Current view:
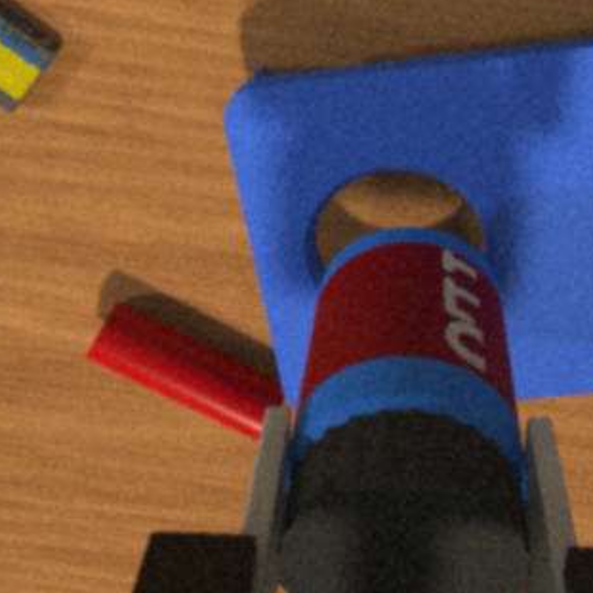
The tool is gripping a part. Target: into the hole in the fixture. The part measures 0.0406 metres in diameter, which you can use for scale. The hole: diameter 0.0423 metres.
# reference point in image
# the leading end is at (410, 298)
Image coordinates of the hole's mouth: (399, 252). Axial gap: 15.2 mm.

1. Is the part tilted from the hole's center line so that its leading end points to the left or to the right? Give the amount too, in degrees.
0°

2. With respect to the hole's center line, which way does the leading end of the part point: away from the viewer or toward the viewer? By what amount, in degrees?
Toward, 3°

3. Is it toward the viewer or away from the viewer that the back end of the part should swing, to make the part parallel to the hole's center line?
Toward

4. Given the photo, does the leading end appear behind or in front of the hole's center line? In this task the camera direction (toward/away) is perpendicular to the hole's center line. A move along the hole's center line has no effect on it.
Behind

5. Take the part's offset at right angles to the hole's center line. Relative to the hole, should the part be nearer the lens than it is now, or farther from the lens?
Nearer
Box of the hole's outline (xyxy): [312, 174, 486, 325]
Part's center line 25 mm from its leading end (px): (408, 384)
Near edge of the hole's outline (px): (402, 174)
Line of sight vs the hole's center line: 33°
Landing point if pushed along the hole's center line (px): (411, 259)
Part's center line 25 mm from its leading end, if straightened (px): (407, 380)
